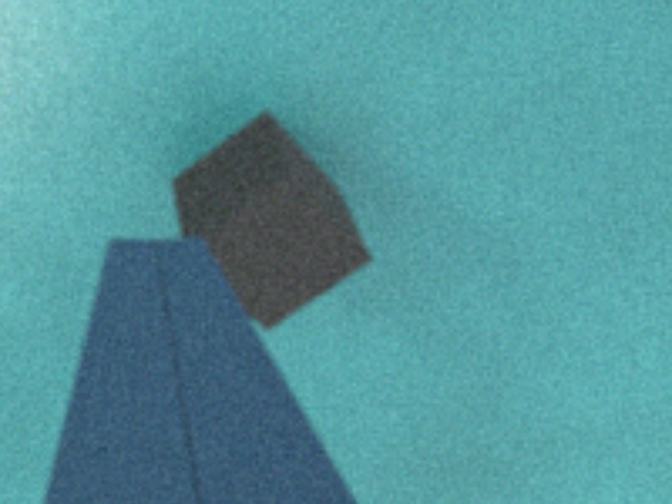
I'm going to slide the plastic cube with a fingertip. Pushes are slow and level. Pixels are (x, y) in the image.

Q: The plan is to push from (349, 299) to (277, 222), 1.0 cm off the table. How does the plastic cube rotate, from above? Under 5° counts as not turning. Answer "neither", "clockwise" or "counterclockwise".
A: neither
